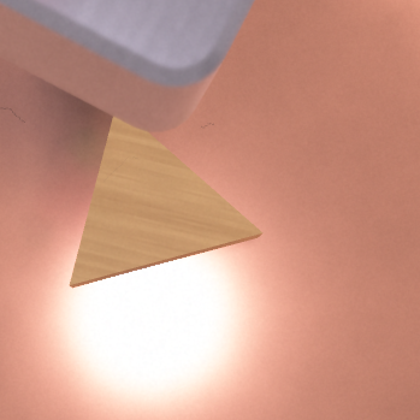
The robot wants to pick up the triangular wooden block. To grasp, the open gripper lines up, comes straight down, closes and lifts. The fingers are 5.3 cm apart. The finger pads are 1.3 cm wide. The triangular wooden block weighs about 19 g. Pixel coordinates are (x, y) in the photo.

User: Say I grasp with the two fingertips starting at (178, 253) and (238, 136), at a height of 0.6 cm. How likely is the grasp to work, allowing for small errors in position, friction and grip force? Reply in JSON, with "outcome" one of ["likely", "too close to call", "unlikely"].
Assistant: {"outcome": "unlikely"}
